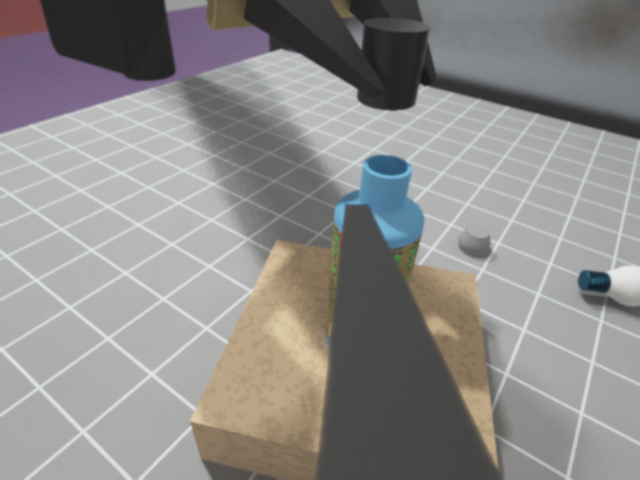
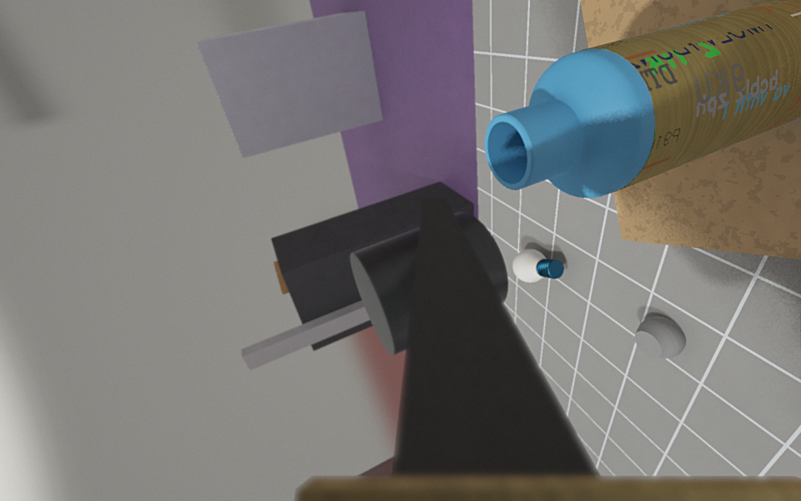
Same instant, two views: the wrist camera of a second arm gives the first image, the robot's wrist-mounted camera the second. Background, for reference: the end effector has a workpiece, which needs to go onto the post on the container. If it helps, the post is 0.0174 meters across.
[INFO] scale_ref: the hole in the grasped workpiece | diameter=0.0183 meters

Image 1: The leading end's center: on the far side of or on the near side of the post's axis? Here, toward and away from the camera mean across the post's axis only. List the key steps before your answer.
Image 1: leading end at (386, 100), post at (387, 165)
Image 2: leading end at (477, 259), post at (506, 153)
Let g be the gap along the axis, d the offset away from image 1's camera, and s the offset to the right in image 1
s ≈ -4.2 mm
In image 1 it looks 23.1 mm out along the axis: 0.89 g + 0.46 d + 0.01 s = 23.1
In image 2 it looks 19.3 mm across the axis (down is positive): 1.0 d - 0.04 s = 19.3
Solving: g = 16.1 mm, d = 19.1 mm
Answer: far side
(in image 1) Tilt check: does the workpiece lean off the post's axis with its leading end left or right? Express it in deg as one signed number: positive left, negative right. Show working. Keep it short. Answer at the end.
Leading end at (386, 100)
20 mm back along its center line: (394, 40)
If it were straight, that would be at (394, 40)
The difference has a component of 0.3 px left
At about 3.01 px/mm, that's 0.3 / 3.01 = 0.1 mm
Its rear end leans asin(0.1 / 20) = 0° that way
Answer: 0
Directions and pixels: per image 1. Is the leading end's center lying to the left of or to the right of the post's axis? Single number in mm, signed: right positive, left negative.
-4.2
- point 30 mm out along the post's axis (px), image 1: (402, 78)
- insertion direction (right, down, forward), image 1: [-0.05, 0.78, 0.62]
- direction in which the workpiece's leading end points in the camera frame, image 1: [-0.04, 0.79, 0.62]
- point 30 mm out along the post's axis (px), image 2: (385, 193)
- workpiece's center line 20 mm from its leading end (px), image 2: (393, 294)
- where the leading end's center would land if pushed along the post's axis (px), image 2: (537, 234)
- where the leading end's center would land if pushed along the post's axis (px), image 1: (380, 140)
